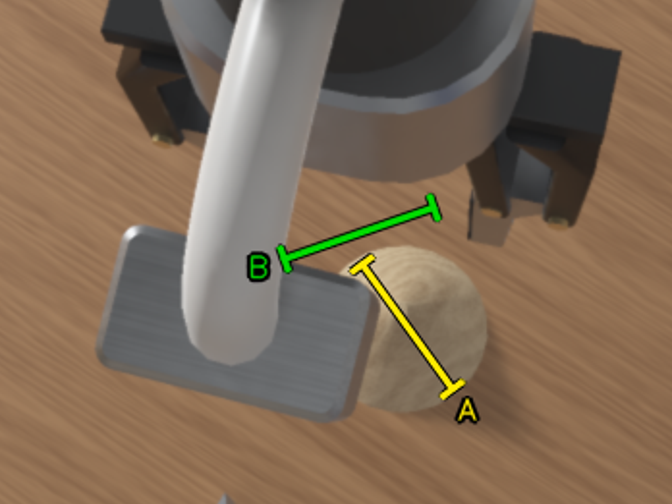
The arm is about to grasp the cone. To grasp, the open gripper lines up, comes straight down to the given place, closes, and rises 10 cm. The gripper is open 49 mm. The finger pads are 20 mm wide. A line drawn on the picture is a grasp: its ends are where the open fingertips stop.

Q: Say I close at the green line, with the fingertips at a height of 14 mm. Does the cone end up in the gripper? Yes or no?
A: No
